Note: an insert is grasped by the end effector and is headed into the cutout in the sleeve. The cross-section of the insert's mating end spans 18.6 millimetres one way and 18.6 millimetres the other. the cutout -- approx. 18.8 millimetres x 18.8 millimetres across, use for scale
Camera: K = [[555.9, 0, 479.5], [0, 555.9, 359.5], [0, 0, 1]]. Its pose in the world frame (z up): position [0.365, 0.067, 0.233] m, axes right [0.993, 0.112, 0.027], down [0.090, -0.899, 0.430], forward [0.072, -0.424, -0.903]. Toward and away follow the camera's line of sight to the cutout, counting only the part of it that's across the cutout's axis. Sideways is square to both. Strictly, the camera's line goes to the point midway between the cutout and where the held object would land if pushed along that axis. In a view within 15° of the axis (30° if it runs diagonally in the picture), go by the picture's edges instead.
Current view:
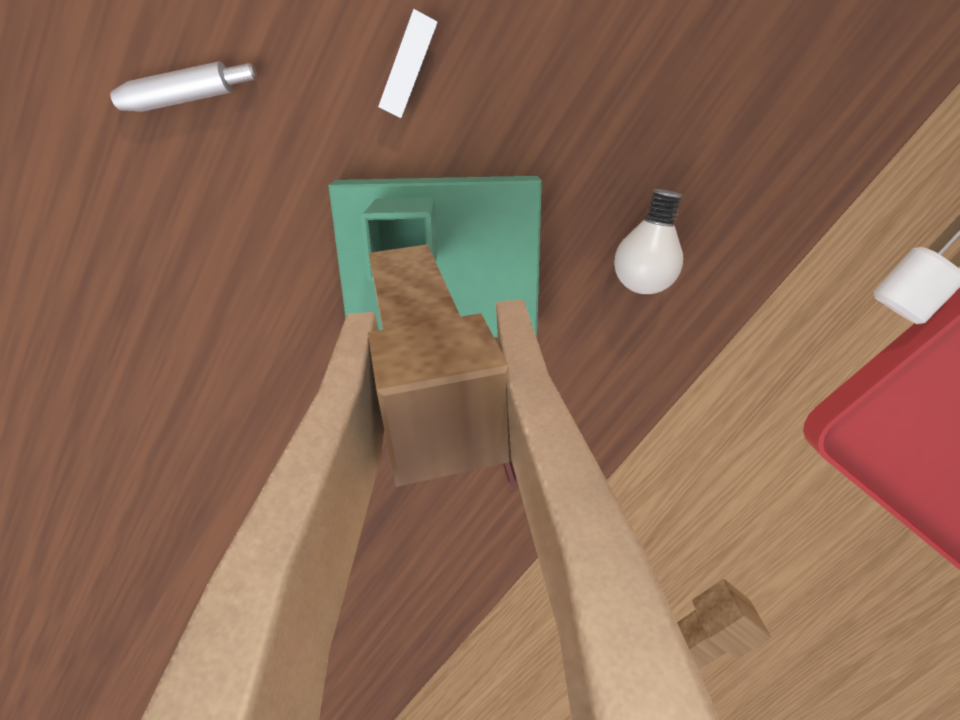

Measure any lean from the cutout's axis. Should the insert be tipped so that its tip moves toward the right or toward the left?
Its tip should move toward the right.
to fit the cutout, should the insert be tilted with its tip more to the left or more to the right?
right
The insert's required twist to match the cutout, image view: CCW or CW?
CW
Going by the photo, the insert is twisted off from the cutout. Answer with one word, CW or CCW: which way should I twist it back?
CW
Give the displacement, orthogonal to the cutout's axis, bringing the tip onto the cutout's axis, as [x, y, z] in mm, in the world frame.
[-3.3, 5.1, 0.0]
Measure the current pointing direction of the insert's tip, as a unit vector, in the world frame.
[-0.23, 0.10, -0.97]
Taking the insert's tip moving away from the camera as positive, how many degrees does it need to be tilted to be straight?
2°
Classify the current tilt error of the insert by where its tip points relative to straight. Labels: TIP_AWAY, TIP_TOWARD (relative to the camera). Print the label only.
TIP_TOWARD
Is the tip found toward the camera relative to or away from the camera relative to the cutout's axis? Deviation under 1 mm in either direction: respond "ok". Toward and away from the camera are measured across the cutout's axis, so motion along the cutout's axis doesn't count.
Away
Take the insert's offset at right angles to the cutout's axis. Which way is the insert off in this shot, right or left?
It's off to the right.
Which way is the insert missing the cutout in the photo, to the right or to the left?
It's missing it to the right.
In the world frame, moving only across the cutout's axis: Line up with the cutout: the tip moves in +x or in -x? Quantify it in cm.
0.33 cm -x
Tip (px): (402, 276)
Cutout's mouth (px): (398, 247)
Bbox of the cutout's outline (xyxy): [367, 219, 427, 275]
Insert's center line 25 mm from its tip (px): (413, 311)
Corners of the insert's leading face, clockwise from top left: (368, 253), (427, 244), (433, 297), (378, 306)
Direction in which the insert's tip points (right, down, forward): [-0.24, -0.53, 0.82]
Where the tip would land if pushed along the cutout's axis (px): (406, 263)
